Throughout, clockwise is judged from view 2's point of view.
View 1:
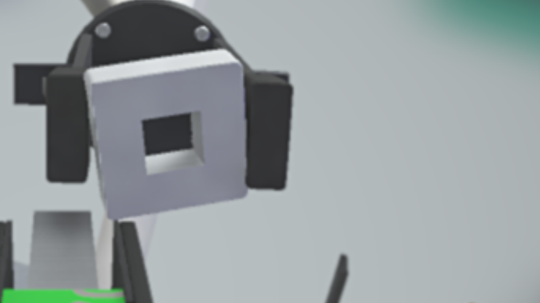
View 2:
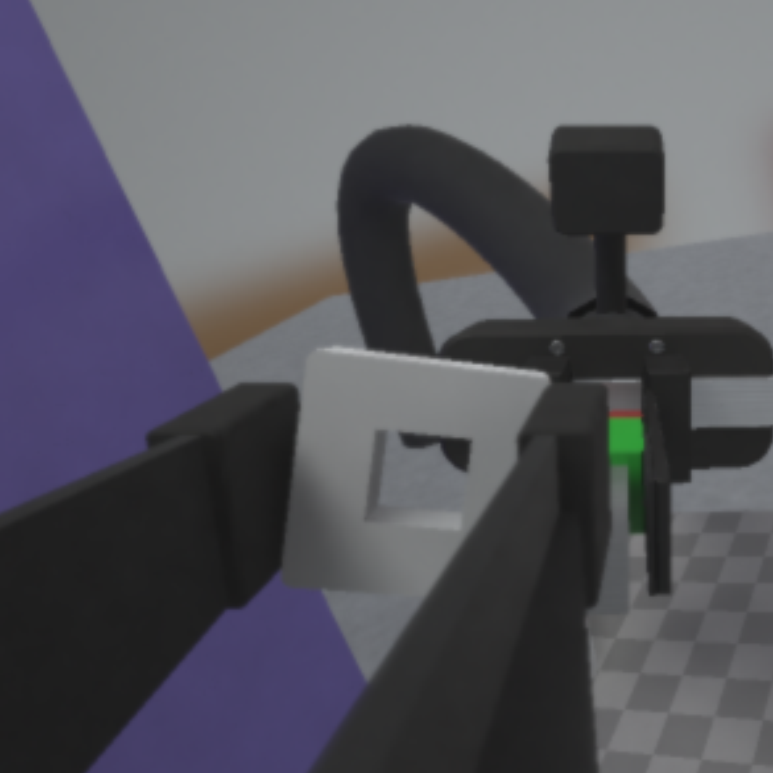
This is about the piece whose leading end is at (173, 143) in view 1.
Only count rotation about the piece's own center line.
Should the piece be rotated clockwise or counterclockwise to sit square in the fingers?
Counterclockwise
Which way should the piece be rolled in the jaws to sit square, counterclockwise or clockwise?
Counterclockwise
